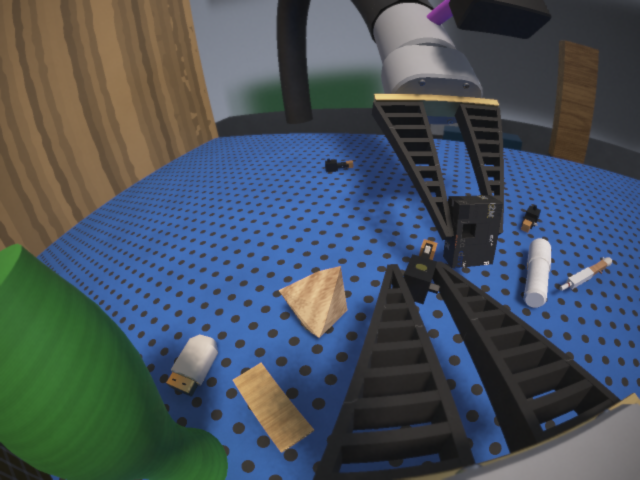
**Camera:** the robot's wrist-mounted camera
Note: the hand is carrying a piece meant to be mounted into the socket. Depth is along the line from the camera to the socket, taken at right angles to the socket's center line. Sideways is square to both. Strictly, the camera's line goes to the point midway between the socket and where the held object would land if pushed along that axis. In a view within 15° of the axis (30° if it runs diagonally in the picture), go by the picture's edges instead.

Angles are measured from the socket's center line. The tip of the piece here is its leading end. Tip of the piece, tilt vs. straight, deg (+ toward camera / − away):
-15°
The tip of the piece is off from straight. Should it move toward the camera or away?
toward
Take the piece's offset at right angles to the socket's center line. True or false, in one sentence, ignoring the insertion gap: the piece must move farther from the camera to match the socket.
True, it must move farther from the camera.
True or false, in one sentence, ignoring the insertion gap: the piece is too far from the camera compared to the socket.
False, it is not too far from the camera.
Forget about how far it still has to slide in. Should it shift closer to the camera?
No
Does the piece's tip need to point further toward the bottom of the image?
Yes
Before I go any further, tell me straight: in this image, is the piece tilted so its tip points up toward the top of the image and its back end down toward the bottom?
Yes
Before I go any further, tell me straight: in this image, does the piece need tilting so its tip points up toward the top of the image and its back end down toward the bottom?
No
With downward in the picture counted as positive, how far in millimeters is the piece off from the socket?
+22.9 mm
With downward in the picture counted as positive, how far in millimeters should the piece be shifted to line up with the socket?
-22.9 mm
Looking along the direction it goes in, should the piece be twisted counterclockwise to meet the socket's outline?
Yes.
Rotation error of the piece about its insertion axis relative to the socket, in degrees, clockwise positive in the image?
+8
